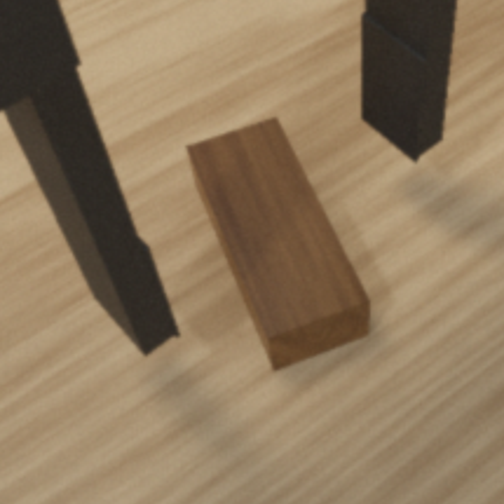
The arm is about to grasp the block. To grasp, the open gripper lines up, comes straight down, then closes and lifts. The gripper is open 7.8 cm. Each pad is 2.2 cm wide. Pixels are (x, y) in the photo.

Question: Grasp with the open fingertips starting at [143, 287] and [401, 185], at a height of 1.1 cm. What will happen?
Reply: It's held firmly, and lifts cleanly.
